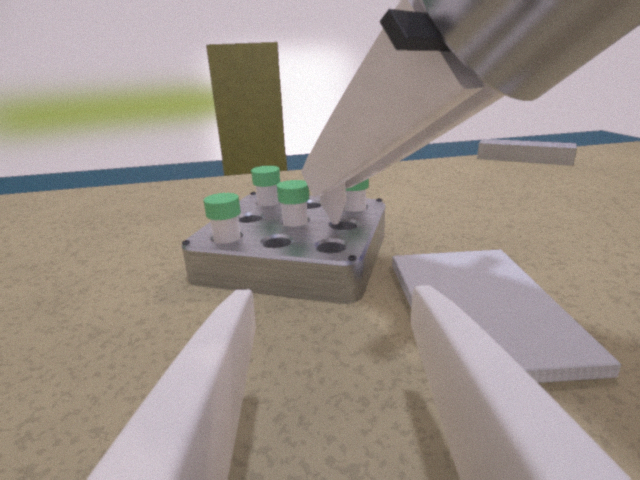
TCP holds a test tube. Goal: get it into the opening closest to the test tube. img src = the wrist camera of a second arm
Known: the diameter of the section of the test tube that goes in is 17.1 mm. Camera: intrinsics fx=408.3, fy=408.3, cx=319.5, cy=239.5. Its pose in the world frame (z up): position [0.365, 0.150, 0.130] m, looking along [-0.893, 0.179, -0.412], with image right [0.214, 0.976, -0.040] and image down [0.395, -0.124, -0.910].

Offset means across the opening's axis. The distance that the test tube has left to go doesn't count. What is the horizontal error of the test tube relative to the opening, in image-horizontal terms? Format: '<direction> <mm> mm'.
left 5.6 mm
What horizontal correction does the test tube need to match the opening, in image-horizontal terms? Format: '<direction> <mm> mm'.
right 5.6 mm
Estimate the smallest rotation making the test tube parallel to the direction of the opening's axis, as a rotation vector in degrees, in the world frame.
[-4, 1, 0]
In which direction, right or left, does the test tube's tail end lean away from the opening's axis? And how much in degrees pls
4° left
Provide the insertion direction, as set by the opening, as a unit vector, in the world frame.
[0.00, 0.00, -1.00]
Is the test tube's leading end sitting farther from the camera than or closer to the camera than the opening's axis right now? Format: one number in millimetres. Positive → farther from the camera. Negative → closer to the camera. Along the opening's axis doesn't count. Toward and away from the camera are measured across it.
-2.0
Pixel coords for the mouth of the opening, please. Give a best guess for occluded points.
x=343, y=224
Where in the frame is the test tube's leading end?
x=335, y=223
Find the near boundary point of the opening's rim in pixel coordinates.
x=344, y=229
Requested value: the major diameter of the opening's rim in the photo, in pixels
26
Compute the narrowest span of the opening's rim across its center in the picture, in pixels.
10
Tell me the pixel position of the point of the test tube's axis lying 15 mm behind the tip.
x=333, y=201
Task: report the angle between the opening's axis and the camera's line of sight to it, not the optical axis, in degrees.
68
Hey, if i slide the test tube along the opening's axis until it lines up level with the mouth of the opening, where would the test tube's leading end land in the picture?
x=335, y=225
